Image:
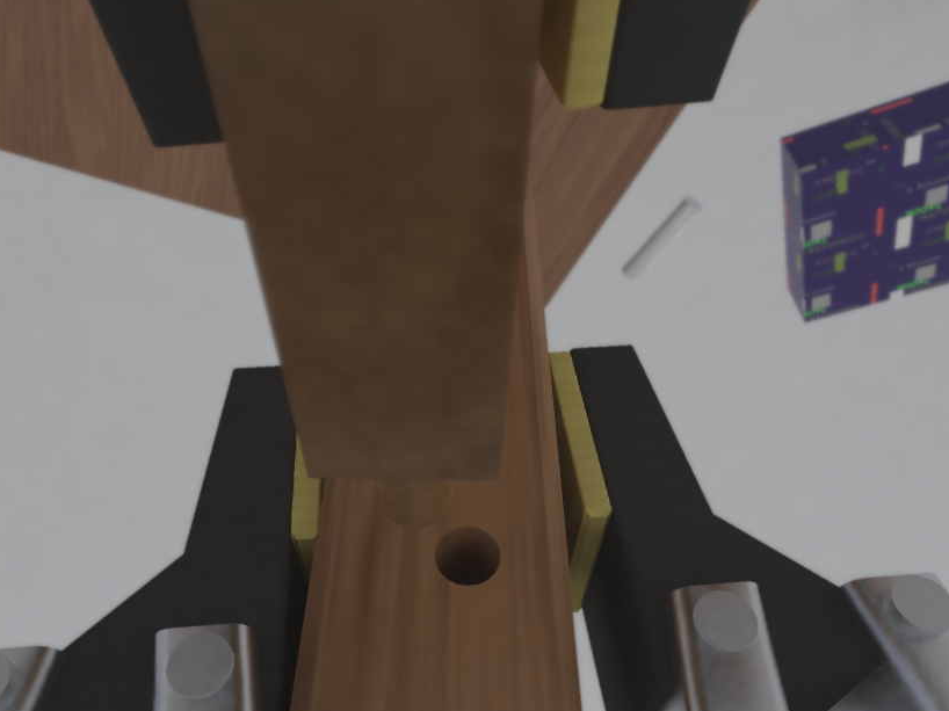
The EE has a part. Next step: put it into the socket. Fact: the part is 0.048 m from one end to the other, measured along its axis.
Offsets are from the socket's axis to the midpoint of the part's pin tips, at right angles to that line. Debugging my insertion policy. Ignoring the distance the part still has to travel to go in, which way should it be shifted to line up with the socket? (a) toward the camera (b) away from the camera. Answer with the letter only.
b
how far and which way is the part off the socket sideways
3.6 mm left
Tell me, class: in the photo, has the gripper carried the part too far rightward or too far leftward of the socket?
It has carried it too far leftward.
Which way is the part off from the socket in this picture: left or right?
left
